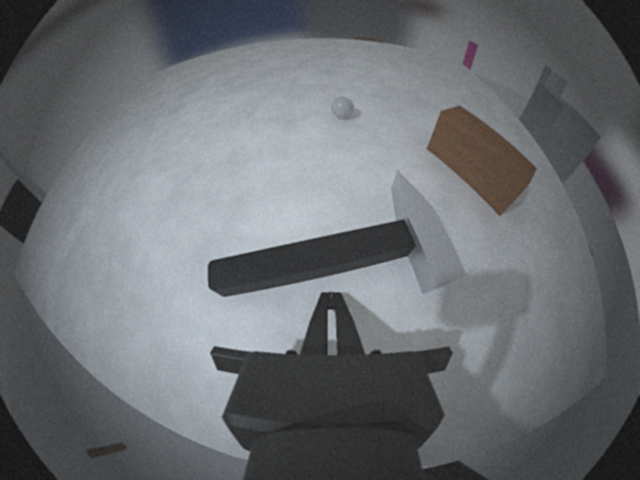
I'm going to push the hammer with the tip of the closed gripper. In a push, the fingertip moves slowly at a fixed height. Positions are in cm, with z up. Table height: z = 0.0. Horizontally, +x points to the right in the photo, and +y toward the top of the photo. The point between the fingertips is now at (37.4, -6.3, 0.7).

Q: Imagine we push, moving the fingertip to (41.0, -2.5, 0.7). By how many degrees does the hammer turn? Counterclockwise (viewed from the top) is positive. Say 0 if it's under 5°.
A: -16
